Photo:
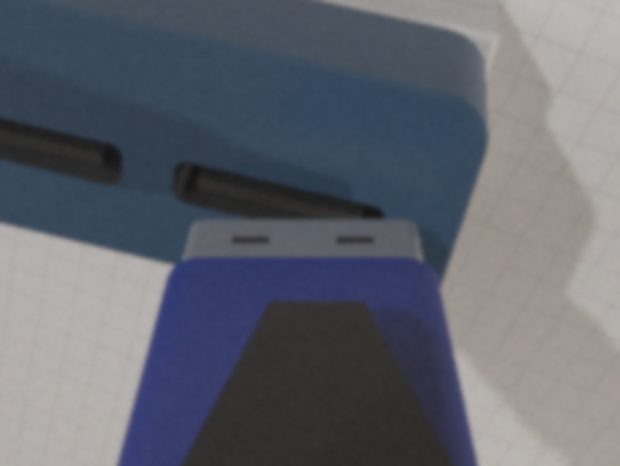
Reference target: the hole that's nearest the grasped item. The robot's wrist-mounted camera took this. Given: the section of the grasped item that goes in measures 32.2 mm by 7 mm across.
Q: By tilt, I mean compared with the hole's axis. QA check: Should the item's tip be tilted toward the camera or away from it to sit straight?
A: The tip should be tilted 3° toward the camera.
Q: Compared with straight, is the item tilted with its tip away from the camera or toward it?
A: It's tilted with its tip away from the camera.
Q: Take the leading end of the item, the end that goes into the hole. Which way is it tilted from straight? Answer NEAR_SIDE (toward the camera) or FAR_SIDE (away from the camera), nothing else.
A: FAR_SIDE
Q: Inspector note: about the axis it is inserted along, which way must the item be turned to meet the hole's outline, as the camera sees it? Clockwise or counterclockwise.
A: clockwise
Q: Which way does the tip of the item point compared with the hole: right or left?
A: Left
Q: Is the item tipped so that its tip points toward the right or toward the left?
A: Its tip points toward the left.
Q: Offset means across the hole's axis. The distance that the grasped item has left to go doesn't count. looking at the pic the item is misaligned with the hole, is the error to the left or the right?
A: to the right
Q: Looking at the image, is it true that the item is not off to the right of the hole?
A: No
